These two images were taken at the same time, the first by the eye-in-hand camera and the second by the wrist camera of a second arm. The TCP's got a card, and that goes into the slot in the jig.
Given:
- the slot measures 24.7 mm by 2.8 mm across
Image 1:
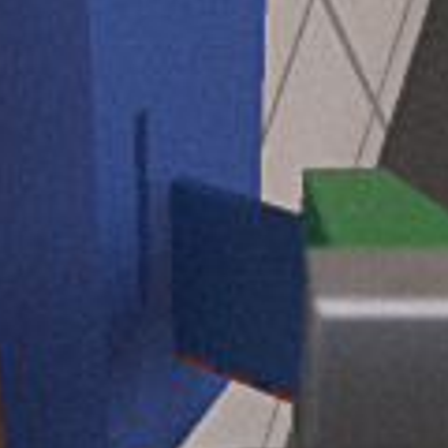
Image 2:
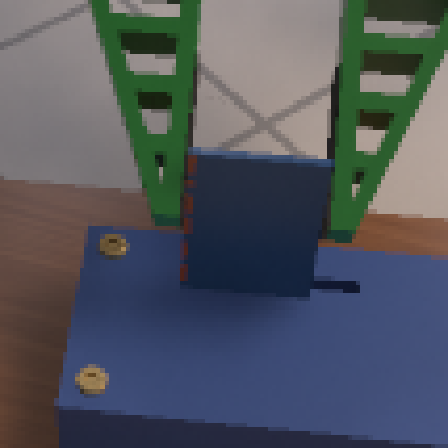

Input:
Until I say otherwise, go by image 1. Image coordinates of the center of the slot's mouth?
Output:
(142, 212)
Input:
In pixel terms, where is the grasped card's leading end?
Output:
(175, 268)
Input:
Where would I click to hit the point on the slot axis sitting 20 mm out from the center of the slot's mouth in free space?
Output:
(311, 256)
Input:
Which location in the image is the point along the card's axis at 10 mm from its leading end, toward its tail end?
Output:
(248, 295)
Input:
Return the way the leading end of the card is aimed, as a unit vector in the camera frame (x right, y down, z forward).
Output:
[-0.83, -0.29, 0.48]
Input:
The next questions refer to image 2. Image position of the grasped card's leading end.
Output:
(244, 289)
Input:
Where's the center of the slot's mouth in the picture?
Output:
(295, 281)
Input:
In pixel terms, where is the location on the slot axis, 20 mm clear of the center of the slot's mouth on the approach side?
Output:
(307, 212)
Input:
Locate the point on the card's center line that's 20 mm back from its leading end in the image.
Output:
(254, 209)
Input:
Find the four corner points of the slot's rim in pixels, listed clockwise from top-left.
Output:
(230, 269), (360, 282), (360, 293), (229, 281)
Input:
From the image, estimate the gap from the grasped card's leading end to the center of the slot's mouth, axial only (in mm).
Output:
1.7
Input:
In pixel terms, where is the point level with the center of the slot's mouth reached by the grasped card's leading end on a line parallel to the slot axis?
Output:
(243, 295)
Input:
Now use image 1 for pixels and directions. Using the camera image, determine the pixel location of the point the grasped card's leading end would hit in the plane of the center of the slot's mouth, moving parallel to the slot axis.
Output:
(163, 264)
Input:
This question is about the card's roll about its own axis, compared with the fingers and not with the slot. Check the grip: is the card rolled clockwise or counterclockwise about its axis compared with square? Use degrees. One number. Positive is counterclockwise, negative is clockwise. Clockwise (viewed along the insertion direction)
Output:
0.0
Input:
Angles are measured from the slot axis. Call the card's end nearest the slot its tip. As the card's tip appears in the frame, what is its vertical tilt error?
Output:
Tip tilted up
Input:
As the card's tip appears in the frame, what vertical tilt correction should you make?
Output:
Tip tilted down
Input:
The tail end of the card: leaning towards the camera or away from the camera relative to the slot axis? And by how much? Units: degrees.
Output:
6.2 degrees towards
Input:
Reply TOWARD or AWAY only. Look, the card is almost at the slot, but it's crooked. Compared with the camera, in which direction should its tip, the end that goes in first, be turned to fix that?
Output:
TOWARD
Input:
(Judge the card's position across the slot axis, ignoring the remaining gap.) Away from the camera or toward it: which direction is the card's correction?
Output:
Toward the camera.
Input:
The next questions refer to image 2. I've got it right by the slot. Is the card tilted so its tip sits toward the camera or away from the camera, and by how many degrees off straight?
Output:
Tip toward the camera, 7.4°
